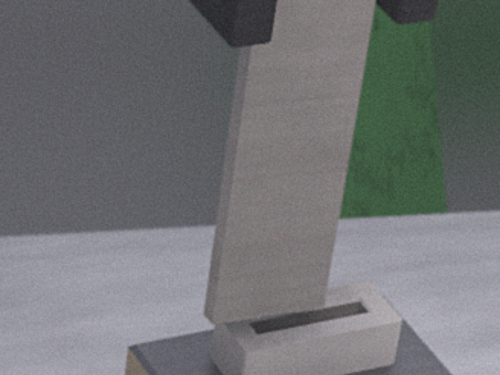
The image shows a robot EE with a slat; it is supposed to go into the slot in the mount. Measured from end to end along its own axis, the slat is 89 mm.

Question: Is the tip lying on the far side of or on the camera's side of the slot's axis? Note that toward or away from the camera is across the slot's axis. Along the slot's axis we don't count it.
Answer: camera's side

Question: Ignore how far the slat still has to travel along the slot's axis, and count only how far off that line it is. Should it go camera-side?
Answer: No.

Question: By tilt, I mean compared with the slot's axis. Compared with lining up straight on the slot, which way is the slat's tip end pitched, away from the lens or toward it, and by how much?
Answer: Toward the lens, 5°

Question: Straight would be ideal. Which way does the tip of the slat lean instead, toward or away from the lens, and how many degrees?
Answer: Toward the lens, 5°
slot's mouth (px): (309, 315)
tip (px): (264, 311)
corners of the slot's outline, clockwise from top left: (248, 320), (359, 299), (369, 310), (258, 332)
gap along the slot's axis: 4 mm
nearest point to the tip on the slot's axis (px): (312, 301)
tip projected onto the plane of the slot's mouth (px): (261, 326)
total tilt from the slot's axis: 5°
